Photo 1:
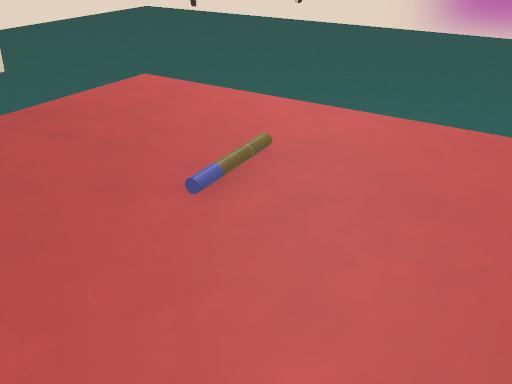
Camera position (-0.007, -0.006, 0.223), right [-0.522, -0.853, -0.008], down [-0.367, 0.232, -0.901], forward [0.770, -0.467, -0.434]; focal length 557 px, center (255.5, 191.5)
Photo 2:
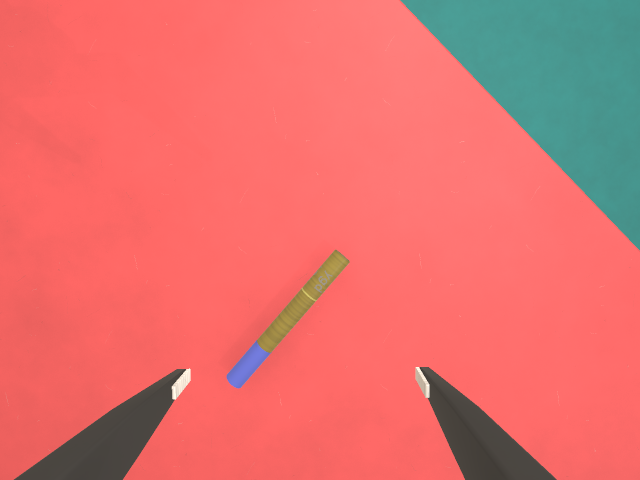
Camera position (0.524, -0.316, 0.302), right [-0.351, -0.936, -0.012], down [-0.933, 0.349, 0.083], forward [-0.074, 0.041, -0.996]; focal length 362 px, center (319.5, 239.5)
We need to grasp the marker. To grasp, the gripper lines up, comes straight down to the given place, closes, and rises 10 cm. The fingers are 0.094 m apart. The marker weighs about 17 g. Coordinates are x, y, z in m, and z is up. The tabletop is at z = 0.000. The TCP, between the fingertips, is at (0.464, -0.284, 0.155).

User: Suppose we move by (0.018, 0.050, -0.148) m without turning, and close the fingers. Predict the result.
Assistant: A finger hits the marker on the way in.

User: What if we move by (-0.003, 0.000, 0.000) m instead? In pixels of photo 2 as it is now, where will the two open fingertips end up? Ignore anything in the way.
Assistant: (193, 381) and (417, 380)

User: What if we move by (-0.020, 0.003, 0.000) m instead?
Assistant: (201, 419) and (423, 418)

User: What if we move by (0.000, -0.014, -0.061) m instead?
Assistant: (251, 319) and (411, 317)

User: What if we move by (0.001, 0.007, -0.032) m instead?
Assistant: (201, 348) and (386, 347)

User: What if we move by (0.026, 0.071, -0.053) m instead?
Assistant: (93, 332) and (257, 330)

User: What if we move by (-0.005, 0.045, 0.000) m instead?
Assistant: (97, 419) and (318, 418)

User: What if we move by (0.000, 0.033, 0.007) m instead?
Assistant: (108, 410) and (340, 408)
